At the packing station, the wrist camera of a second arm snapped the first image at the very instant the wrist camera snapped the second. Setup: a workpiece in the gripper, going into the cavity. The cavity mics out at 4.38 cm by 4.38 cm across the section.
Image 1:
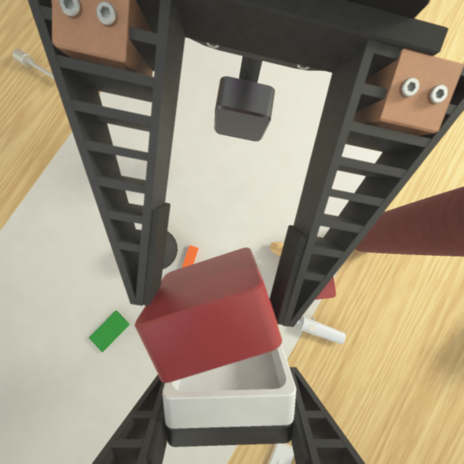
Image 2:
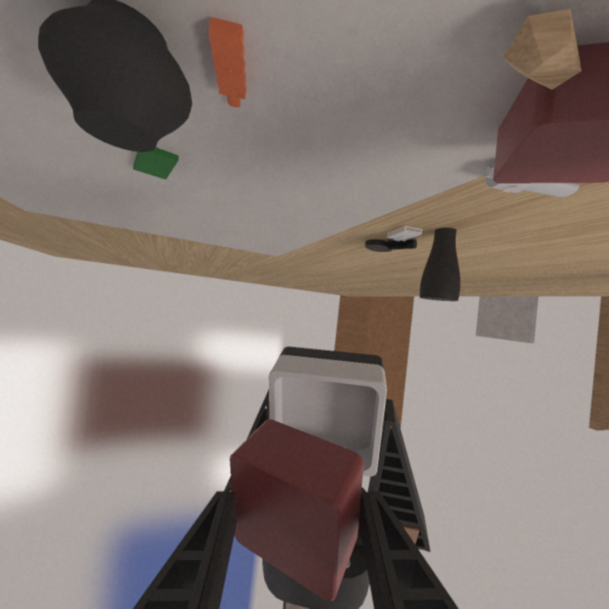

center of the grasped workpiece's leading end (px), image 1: (222, 326)
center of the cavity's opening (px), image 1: (228, 346)
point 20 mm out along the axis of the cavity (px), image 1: (228, 307)
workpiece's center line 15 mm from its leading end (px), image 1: (209, 293)
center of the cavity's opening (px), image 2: (323, 425)
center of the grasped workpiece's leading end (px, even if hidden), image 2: (309, 477)
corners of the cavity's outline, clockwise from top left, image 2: (274, 375), (380, 387), (370, 473), (275, 457)
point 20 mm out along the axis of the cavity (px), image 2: (317, 461)
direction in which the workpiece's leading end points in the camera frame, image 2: [0.48, -0.24, 0.84]
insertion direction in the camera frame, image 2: [0.18, -0.30, 0.94]
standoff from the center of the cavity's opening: 18.0 mm
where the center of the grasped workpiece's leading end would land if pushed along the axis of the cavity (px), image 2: (316, 443)
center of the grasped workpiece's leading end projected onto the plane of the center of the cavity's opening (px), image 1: (222, 364)
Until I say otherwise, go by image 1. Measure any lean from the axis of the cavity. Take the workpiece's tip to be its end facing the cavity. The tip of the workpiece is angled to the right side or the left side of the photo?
It is angled to the right side.
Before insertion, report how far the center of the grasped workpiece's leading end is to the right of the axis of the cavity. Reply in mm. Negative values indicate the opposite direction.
-2.8
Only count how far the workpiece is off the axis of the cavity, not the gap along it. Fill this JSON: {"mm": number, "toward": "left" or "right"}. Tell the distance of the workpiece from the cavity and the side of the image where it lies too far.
{"mm": 2.8, "toward": "left"}
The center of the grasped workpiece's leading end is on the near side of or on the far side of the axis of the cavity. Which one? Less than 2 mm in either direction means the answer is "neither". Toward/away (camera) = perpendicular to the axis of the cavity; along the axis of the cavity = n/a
near side
